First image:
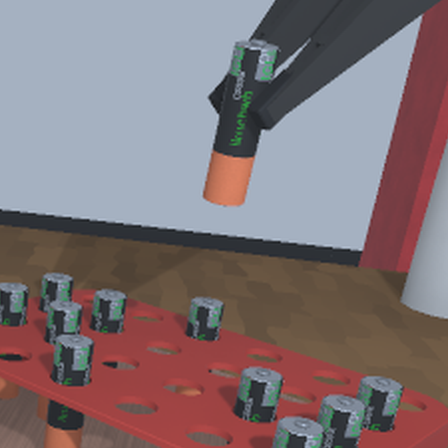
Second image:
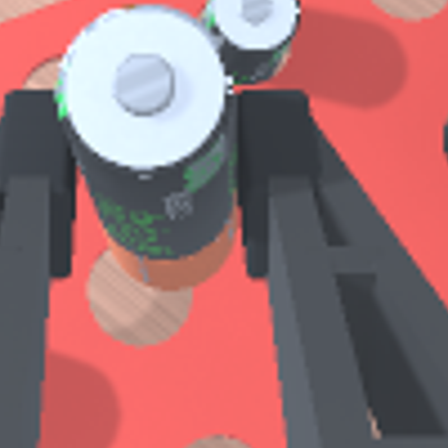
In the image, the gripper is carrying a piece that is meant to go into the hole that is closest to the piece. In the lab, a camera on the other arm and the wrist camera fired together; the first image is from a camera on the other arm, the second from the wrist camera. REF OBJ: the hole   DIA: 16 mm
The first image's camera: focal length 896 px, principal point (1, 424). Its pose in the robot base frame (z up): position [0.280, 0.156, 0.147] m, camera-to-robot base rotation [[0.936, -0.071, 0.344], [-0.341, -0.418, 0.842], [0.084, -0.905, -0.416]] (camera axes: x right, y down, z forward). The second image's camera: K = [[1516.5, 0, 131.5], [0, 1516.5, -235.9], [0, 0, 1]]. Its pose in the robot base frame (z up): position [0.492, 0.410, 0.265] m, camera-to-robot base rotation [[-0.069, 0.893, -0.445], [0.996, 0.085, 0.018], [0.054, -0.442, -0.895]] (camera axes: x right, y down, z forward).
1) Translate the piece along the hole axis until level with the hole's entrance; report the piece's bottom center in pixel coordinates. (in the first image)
(188, 386)
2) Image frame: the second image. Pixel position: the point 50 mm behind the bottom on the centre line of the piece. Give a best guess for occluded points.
(144, 86)
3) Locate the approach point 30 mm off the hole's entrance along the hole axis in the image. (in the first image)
(197, 310)
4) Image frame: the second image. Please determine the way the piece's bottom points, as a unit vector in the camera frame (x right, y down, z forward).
[0.07, 0.48, 0.87]
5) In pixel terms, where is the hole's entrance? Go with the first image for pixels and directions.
(183, 386)
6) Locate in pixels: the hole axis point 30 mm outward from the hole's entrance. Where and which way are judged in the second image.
(154, 259)
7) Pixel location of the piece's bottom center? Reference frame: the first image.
(223, 200)
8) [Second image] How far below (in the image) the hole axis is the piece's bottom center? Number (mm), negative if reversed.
+1.9
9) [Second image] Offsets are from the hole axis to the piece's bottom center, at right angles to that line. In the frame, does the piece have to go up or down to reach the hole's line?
It has to go up in the frame.
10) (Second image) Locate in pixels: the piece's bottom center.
(171, 223)
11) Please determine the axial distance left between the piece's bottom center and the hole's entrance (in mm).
69.7 mm
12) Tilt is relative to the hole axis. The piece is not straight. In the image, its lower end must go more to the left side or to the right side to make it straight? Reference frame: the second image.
left
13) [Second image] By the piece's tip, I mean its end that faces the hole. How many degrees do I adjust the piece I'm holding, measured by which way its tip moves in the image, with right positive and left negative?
-7°
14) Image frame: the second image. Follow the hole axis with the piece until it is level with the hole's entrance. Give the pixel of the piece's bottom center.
(135, 302)
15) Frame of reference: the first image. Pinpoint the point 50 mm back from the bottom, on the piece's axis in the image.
(258, 45)
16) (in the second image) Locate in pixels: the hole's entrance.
(140, 289)
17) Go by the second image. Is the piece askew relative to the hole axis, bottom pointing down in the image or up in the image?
Down
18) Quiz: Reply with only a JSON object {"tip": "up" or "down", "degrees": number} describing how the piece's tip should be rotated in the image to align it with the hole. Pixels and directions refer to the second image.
{"tip": "up", "degrees": 3}
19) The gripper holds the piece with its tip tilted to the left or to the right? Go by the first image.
The tip is tilted to the left.
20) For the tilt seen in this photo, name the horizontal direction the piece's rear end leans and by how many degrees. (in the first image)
Right, 2°
